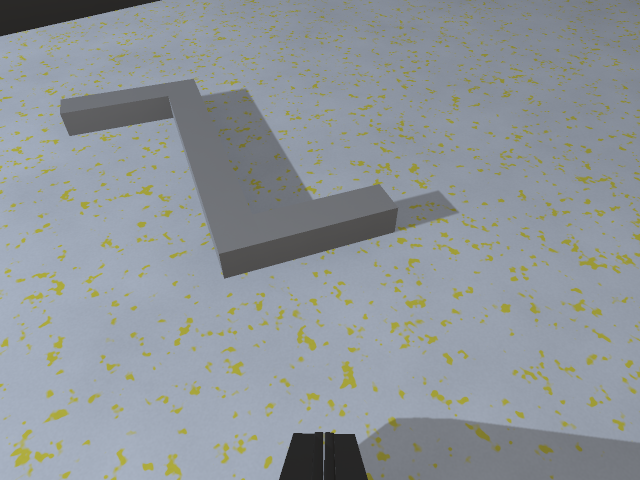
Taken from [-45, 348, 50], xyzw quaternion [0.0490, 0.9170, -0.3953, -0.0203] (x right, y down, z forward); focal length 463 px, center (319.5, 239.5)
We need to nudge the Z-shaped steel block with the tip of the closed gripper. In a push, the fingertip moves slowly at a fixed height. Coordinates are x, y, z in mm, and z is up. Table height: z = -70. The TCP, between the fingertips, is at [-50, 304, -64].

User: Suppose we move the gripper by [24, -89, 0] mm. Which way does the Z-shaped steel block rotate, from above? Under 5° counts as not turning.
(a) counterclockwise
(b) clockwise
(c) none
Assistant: c

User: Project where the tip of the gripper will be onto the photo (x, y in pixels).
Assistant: [232, 223]

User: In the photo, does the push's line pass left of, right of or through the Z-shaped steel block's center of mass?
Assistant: Through it
